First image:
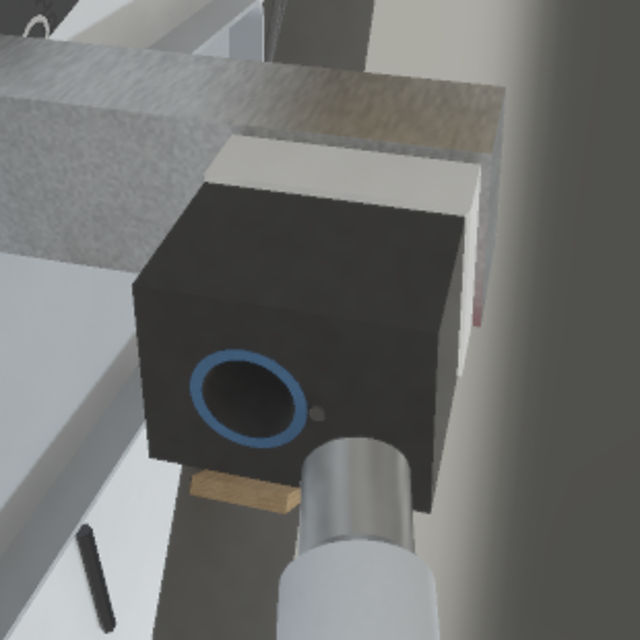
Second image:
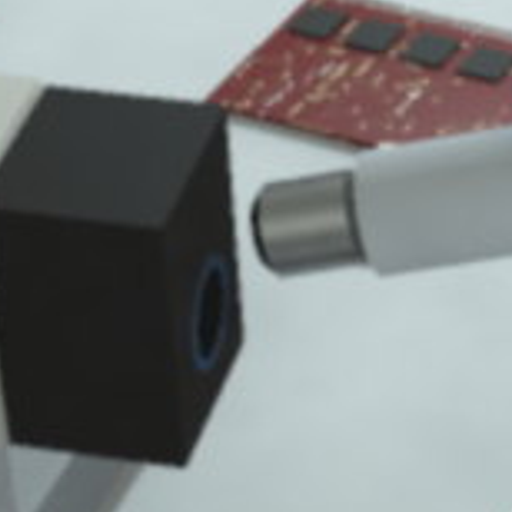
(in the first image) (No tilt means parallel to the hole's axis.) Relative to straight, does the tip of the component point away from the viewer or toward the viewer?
toward
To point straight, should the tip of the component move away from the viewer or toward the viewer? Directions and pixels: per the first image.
away
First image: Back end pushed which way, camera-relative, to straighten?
Toward the camera.
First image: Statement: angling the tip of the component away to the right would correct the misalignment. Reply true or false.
true
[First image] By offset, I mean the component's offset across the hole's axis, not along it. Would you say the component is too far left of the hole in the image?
No
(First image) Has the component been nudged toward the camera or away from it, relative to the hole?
Toward it
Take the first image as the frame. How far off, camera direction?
7 mm too close to the camera.
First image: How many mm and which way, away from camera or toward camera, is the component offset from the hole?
7 mm toward the camera.
